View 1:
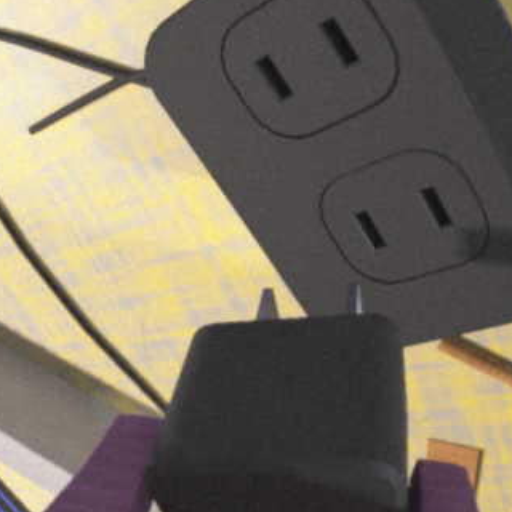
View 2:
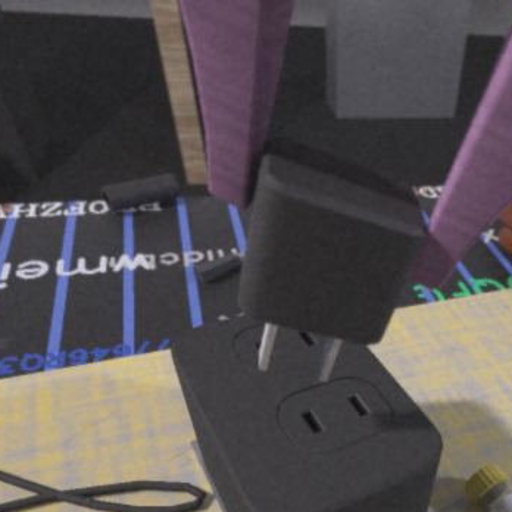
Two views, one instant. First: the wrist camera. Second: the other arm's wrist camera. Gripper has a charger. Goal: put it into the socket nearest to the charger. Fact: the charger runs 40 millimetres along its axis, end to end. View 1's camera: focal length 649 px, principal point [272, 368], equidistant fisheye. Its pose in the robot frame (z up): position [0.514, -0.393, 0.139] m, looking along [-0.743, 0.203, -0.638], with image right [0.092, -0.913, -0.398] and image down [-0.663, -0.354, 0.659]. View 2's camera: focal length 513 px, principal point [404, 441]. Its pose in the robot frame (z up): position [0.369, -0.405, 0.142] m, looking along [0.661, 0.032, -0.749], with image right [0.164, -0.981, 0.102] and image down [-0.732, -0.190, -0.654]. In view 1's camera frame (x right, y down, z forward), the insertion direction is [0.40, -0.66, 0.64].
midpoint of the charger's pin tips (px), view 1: [313, 300]
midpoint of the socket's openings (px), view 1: [402, 220]
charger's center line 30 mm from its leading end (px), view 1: [290, 453]
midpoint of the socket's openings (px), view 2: [335, 412]
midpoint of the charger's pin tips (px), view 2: [293, 367]
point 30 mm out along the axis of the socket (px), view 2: [336, 310]
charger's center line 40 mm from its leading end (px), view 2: [348, 183]
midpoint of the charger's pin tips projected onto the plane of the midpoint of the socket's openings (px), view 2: [297, 425]
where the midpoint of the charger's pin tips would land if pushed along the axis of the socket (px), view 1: [351, 237]

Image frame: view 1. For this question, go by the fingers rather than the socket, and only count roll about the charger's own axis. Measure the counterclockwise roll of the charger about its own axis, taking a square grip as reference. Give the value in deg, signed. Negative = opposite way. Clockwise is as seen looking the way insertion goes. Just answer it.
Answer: 15

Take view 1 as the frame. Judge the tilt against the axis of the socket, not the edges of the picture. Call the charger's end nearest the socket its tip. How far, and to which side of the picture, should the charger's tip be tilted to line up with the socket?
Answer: 14° to the right

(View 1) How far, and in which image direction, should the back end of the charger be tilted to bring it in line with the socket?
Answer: 14° to the left

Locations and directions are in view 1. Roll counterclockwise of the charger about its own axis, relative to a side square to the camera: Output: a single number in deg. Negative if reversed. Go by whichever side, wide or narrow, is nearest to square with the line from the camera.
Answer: 15

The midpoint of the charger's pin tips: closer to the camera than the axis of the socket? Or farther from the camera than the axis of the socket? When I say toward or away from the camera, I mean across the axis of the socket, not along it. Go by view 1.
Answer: farther

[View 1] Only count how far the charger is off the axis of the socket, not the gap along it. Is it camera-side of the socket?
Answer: No.

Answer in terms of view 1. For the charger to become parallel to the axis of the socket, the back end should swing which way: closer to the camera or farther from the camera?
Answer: farther

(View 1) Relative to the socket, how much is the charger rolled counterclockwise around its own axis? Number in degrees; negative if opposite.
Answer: -24

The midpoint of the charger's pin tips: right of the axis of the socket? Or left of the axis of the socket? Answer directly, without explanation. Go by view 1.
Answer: left
